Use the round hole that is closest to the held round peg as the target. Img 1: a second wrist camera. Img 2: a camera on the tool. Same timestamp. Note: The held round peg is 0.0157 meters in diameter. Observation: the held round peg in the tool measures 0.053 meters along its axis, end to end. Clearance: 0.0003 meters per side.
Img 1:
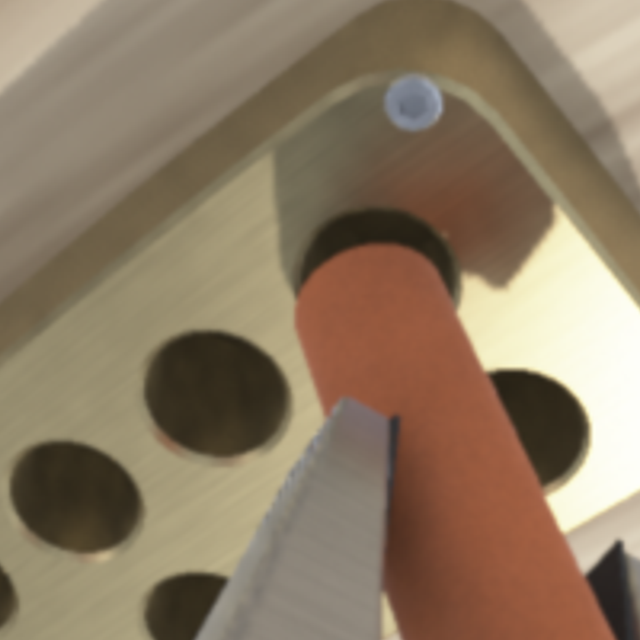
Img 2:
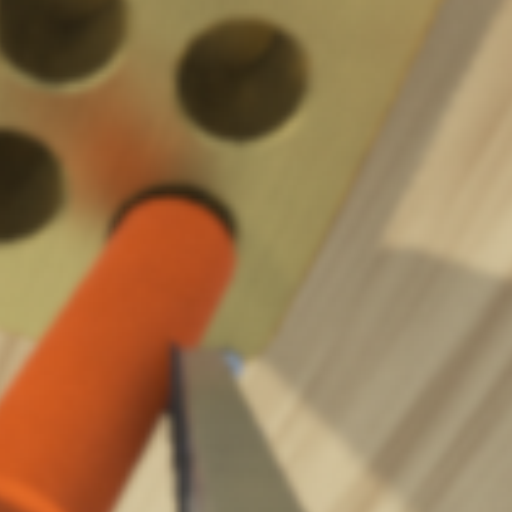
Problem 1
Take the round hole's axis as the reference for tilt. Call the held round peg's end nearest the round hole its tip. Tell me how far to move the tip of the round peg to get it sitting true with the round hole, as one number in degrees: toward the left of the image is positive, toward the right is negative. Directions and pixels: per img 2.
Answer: 21°

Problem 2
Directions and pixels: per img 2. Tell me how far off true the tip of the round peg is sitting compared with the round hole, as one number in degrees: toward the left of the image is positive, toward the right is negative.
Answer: -21°

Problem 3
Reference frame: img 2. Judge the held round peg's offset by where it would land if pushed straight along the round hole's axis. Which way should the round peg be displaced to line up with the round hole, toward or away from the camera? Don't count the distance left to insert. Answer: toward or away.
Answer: away
